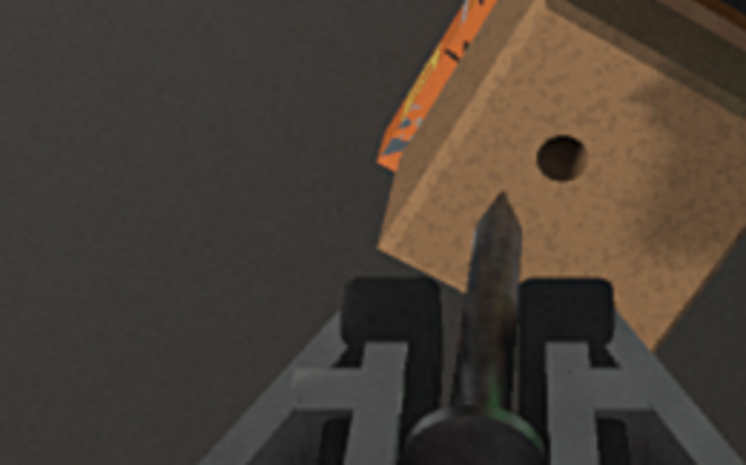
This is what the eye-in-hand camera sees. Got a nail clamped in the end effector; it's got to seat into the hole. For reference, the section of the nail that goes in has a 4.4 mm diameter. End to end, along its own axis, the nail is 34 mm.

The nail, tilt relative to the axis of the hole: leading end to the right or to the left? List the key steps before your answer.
Leading end at (502, 193)
30 mm back along its center line: (478, 428)
If it were straight, that would be at (493, 415)
The difference has a component of 15.8 px to the left
At about 14.62 px/mm, that's 15.8 / 14.62 = 1.1 mm
Its back end leans asin(1.1 / 30) = 2° that way, so its leading end points to the right
Answer: Right
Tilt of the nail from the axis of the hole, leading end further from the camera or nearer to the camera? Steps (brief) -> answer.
Leading end at (502, 193)
30 mm back along its center line: (478, 428)
If it were straight, that would be at (493, 415)
The difference has a component of 13.1 px further from the camera
At about 12.0 px/mm, that's 13.1 / 12.0 = 1.1 mm
Its back end leans asin(1.1 / 30) = 2° that way, so its leading end points nearer to the camera
Answer: Nearer
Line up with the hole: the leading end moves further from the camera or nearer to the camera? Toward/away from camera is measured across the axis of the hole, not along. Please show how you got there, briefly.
Leading end at (502, 193), hole at (562, 158)
Gap along the axis ≈ 17.1 mm
Pushed straight in, it lands at (505, 116)
Its miss has a component of 43.6 px nearer to the camera
Scale that way ≈ 8.07 px/mm
Offset = 43.6 / 8.07 = 5.4 mm
Answer: Further
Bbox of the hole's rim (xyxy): [536, 135, 588, 182]
